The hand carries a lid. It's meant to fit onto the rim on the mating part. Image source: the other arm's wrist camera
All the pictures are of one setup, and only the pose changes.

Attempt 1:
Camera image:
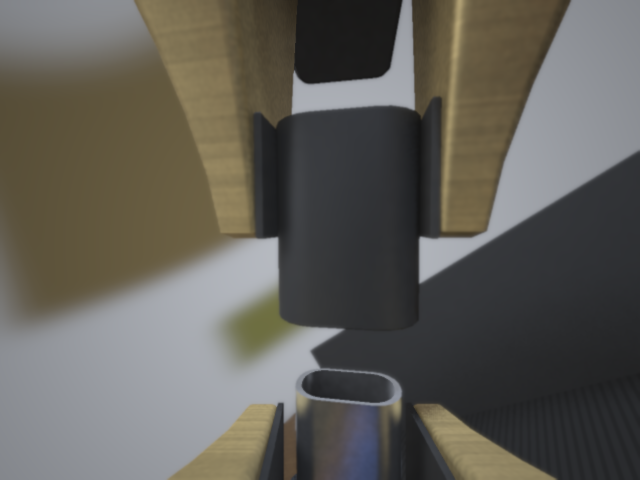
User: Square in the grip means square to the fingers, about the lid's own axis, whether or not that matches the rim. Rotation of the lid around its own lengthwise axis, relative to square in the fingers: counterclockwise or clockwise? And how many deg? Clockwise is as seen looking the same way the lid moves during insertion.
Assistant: 0 deg

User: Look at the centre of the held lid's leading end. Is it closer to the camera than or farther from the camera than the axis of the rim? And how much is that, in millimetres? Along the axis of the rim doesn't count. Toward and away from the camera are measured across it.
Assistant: 0.0 mm

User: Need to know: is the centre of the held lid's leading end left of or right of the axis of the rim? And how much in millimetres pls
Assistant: 0.0 mm

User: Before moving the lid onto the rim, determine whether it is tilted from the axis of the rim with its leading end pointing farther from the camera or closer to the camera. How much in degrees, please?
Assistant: 0 deg

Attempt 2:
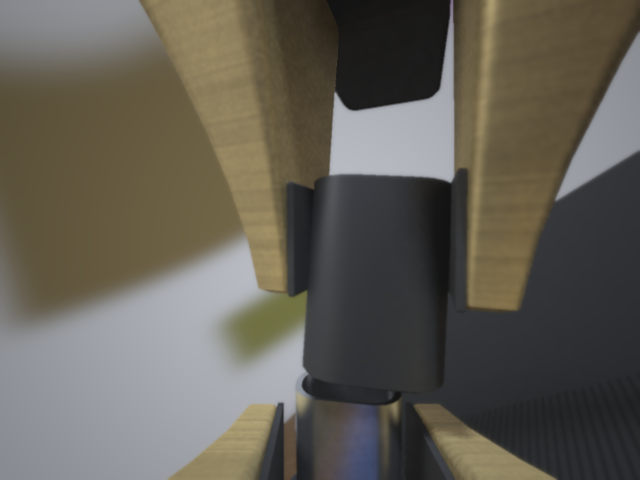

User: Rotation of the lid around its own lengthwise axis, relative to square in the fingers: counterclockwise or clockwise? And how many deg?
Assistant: 16 deg counterclockwise

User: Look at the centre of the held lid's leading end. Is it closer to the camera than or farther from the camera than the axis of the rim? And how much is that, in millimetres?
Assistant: 0.0 mm

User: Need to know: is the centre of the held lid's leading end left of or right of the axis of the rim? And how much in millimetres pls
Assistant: 3.5 mm right

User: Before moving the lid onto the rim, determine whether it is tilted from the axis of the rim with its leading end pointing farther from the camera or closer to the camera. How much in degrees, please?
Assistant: 5 deg closer

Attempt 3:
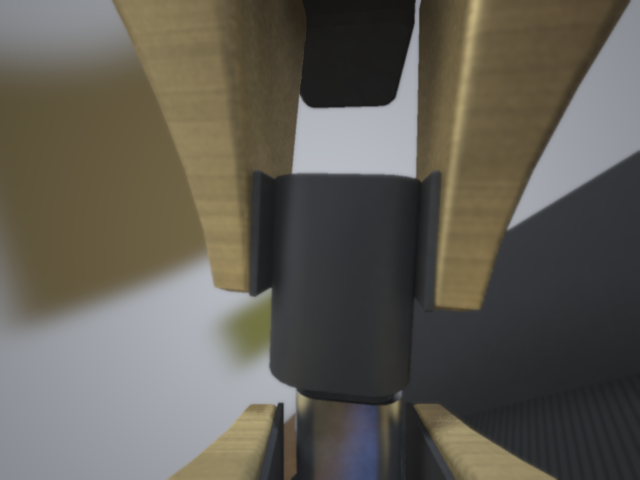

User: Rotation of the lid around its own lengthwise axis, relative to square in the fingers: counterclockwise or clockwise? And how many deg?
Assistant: 3 deg counterclockwise

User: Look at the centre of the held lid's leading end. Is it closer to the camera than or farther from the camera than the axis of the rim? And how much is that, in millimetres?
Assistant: 0.8 mm closer

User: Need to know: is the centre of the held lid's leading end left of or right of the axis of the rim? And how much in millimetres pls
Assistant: 1.4 mm left
